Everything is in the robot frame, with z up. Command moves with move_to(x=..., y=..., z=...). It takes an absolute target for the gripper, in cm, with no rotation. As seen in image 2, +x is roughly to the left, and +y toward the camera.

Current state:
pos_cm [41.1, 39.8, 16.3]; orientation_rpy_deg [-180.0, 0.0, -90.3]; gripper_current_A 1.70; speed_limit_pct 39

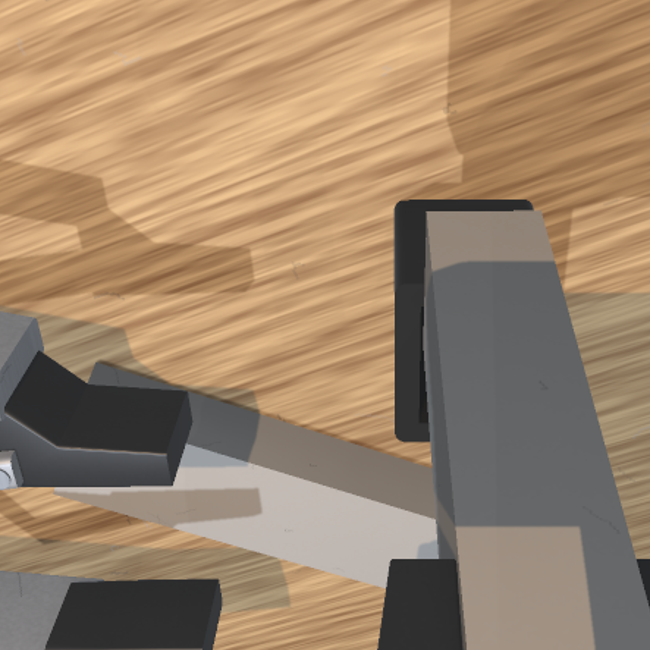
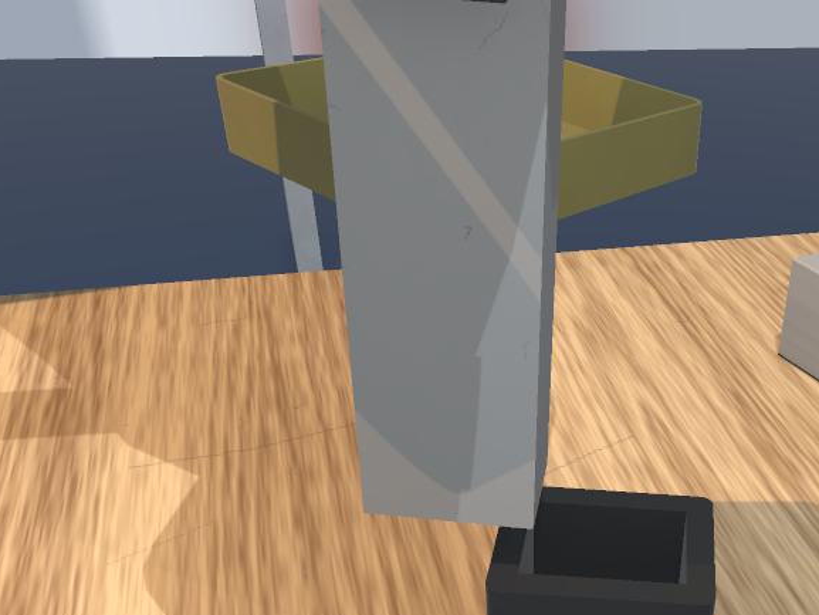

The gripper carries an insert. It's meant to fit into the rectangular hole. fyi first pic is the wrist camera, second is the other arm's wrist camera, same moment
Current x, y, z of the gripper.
[41.1, 39.8, 16.3]
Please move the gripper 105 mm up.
move_to(x=41.1, y=39.8, z=26.8)
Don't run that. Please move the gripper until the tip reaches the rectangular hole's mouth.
move_to(x=38.5, y=39.8, z=15.3)
